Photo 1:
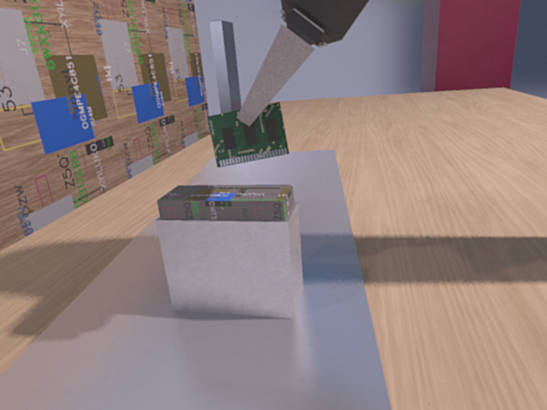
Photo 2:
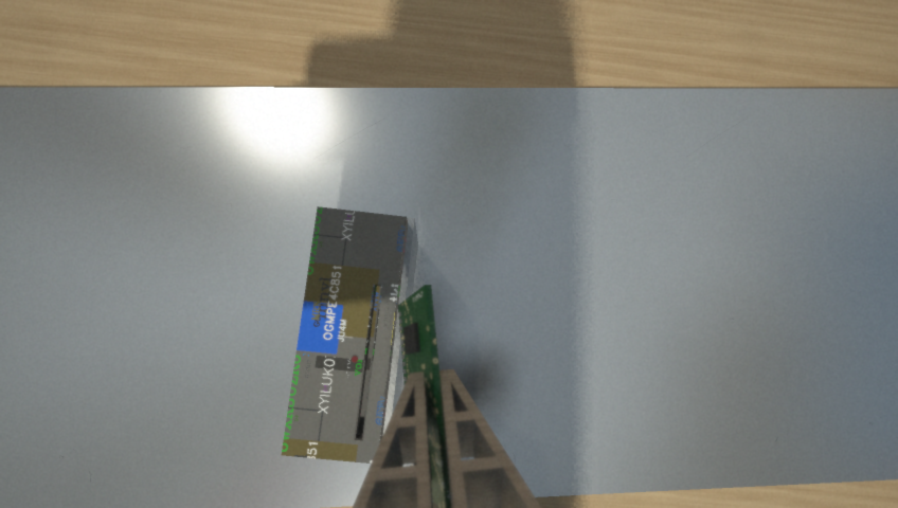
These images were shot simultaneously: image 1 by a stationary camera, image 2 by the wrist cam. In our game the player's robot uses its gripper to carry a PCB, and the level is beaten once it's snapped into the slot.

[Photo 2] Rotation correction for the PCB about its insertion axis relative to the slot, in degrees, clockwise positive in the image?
+11

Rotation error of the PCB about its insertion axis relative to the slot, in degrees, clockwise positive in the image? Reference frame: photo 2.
-11

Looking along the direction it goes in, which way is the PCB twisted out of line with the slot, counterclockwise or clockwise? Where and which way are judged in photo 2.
It's twisted 11° counterclockwise out of line.

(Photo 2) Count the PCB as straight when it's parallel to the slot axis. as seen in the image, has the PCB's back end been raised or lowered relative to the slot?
it's been raised.

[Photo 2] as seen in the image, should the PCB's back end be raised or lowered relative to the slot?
it should be lowered.

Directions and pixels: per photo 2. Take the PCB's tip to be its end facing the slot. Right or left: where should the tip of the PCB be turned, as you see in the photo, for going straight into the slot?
right

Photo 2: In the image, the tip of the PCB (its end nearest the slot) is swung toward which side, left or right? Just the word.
left

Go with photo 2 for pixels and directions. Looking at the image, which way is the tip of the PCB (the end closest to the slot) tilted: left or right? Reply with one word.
left

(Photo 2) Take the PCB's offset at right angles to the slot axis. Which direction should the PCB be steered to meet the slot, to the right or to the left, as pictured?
It should be steered to the left.

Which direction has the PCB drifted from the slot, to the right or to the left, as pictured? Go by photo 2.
It has drifted to the right.

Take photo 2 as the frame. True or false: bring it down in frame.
False

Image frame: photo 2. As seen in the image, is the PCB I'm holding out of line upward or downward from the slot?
downward
